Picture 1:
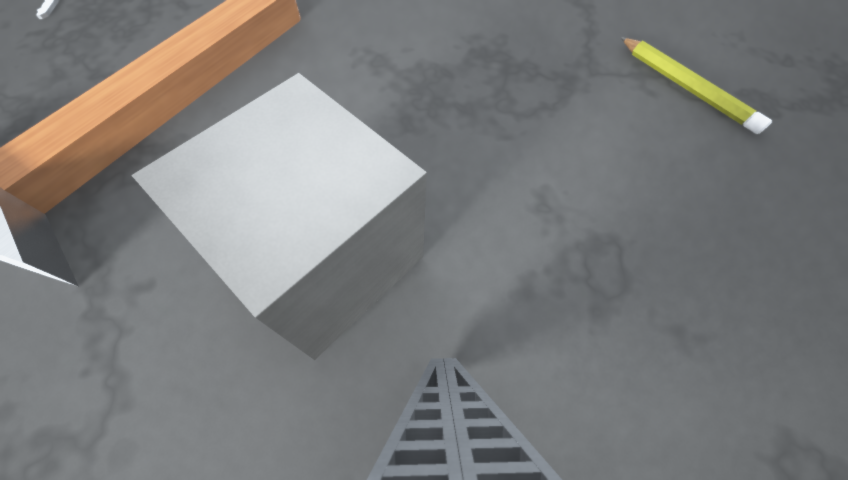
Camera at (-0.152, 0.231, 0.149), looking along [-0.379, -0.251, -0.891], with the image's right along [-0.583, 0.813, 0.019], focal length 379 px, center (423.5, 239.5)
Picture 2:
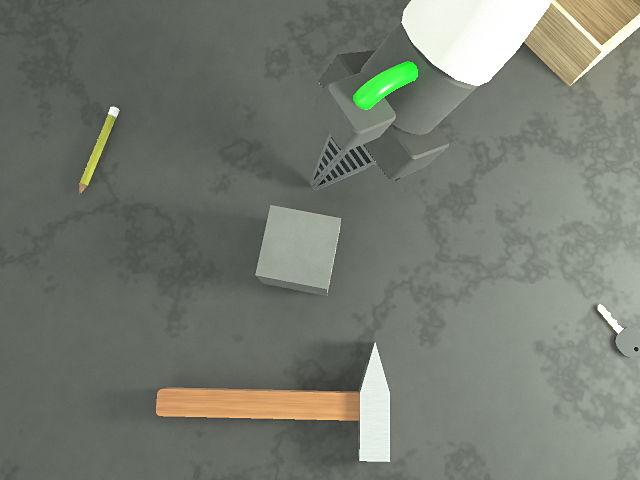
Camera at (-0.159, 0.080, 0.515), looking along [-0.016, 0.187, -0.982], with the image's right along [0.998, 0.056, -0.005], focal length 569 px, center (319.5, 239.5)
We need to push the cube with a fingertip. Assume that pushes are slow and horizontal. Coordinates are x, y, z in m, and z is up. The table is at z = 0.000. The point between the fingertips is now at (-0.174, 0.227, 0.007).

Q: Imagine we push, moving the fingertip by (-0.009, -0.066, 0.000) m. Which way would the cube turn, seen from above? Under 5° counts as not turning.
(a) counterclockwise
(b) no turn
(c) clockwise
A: b

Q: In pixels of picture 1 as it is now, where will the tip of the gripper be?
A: (323, 252)
